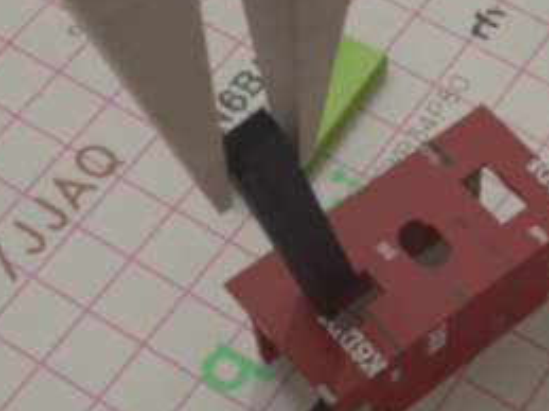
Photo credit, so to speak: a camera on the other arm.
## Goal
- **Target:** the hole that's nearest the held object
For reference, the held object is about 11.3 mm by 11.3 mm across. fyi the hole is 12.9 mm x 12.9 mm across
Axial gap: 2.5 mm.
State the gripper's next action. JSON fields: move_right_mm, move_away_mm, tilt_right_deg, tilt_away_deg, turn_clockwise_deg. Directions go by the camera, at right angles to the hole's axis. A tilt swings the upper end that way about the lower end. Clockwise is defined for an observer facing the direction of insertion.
{"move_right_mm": 3.8, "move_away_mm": -1.2, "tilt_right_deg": 8, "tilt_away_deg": 9, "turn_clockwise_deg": -3}
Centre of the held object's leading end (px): (332, 288)
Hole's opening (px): (350, 296)
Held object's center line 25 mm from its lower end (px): (312, 252)
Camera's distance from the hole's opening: 31.8 cm
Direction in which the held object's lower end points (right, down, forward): [0.07, 0.29, 0.95]
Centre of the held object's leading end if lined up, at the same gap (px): (350, 291)
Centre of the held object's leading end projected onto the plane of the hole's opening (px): (333, 293)
